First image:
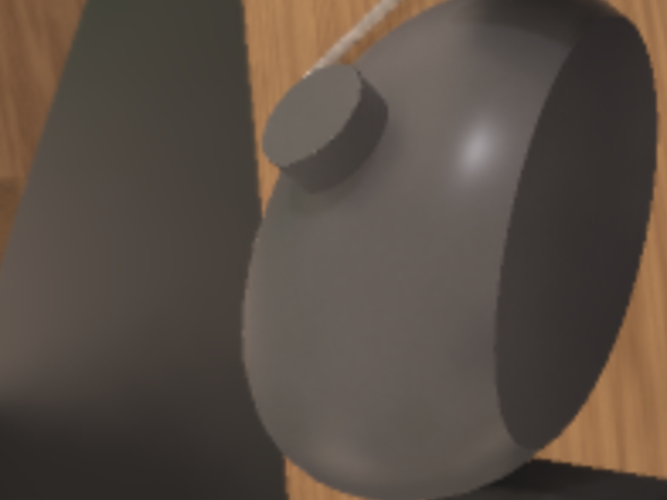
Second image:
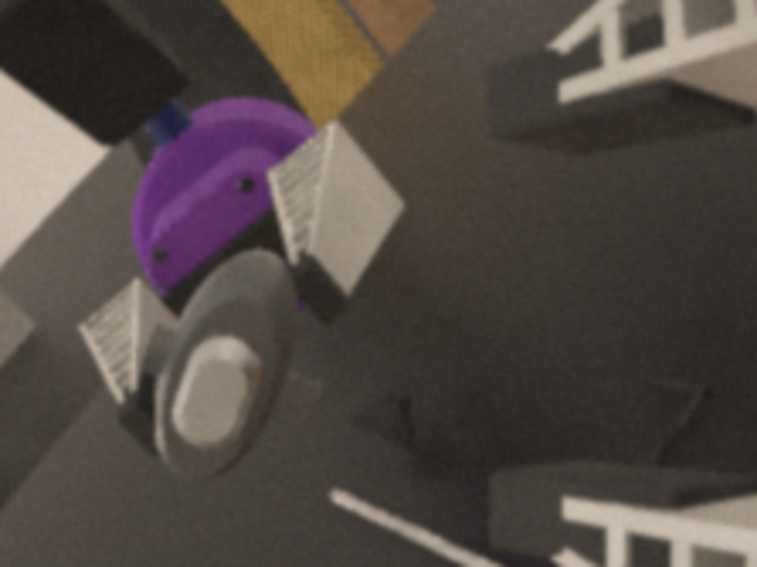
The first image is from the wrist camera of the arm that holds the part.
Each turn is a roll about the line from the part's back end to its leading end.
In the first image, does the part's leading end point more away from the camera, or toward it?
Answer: Away
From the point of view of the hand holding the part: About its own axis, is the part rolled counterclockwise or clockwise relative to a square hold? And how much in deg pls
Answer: 31 degrees clockwise
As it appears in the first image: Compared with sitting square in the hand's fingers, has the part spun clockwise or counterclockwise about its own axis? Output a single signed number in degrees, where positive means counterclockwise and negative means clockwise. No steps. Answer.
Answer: -31
